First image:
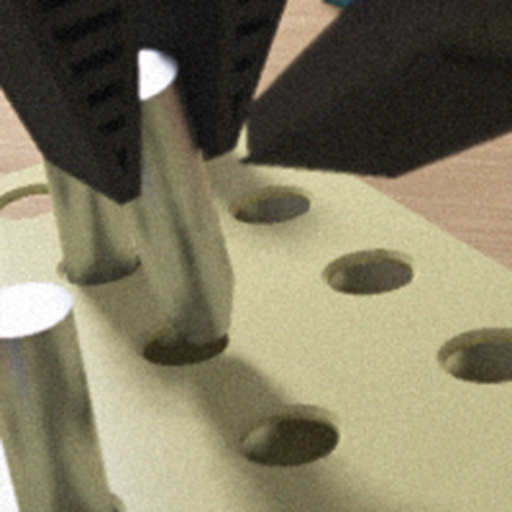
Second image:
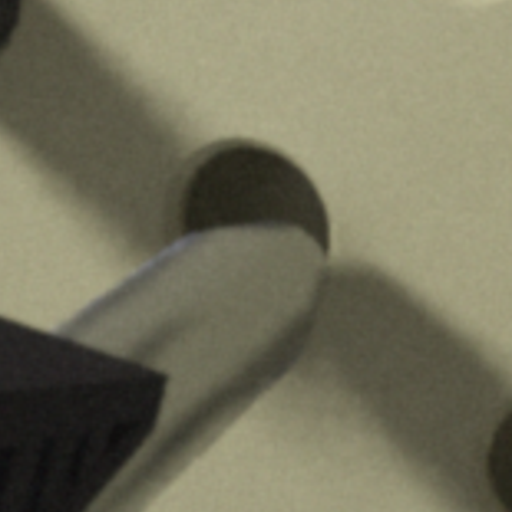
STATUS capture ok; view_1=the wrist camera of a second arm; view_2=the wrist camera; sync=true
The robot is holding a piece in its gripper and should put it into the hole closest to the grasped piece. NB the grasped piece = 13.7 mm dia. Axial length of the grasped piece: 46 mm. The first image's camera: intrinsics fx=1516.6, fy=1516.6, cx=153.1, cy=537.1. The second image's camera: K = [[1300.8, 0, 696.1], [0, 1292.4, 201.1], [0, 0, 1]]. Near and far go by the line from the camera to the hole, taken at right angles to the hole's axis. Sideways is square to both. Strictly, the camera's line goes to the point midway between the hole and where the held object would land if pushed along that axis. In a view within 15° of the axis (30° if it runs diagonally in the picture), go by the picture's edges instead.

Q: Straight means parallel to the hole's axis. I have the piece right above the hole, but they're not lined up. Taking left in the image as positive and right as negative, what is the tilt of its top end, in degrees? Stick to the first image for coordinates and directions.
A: 7°
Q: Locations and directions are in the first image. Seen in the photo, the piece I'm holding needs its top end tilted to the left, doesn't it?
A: No
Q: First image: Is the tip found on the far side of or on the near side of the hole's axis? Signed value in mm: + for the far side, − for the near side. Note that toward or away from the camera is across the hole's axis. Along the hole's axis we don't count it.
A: -4.7
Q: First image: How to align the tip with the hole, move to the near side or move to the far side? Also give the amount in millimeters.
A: Far side, 4.7 mm
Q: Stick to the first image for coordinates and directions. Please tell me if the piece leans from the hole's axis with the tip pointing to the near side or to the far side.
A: Far side
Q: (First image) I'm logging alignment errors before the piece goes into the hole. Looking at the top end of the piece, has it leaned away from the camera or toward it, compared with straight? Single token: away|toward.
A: toward
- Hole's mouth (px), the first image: [184, 339]
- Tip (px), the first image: [205, 327]
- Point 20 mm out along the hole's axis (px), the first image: [167, 232]
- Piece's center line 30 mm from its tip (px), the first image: [159, 174]
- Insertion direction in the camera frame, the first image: [0.15, 0.79, 0.59]
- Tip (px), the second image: [283, 265]
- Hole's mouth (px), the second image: [247, 229]
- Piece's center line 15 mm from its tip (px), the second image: [185, 345]
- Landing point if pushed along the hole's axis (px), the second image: [306, 254]
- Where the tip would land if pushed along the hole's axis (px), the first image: [209, 349]
